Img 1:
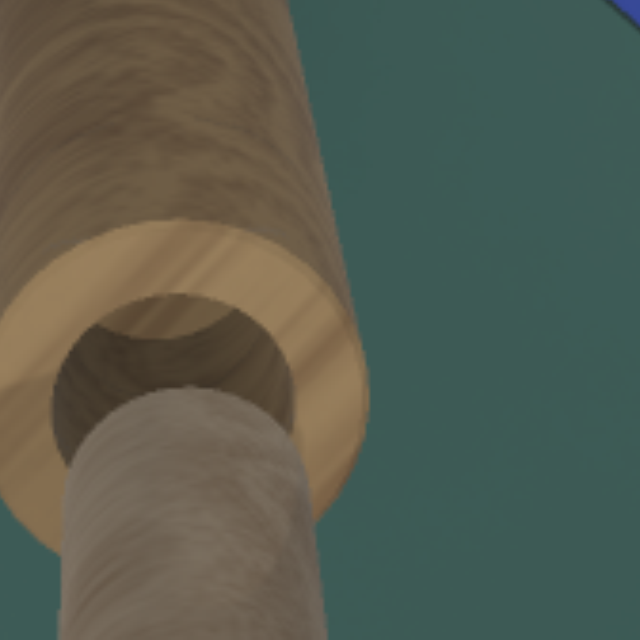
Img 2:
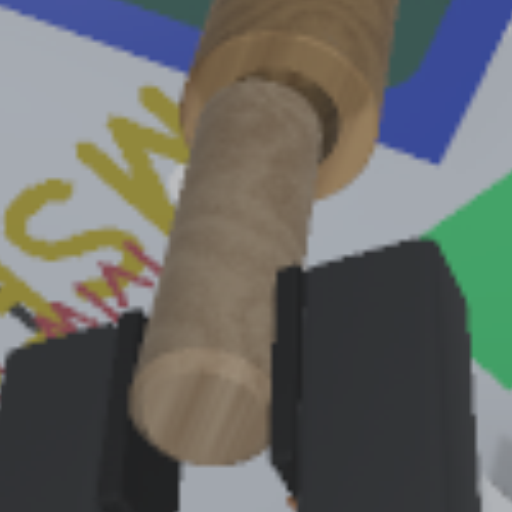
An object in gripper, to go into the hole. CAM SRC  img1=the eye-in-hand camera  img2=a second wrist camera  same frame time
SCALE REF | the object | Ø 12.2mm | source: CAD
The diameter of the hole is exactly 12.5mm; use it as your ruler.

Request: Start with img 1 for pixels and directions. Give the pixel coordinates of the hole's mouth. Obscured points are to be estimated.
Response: [173, 408]
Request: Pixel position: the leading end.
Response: [186, 489]
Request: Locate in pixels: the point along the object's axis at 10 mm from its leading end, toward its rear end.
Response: [191, 602]
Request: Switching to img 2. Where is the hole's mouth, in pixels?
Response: [277, 123]
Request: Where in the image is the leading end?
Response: [260, 128]
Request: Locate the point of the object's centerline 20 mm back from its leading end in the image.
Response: [237, 245]
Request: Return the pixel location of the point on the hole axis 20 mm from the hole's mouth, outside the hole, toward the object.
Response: [250, 235]
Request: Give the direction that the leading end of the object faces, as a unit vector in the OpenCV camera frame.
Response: [0.13, -0.61, 0.78]
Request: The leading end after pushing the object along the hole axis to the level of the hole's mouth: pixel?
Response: [265, 107]
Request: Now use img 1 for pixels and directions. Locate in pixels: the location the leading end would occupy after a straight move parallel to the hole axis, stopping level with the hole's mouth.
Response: [182, 446]
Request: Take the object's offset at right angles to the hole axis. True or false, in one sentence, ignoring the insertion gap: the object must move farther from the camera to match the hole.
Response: False, it must not move farther from the camera.
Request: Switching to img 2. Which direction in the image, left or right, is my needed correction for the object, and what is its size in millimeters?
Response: Right, 1.6 mm
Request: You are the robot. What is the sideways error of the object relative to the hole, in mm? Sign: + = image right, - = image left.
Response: -1.6 mm
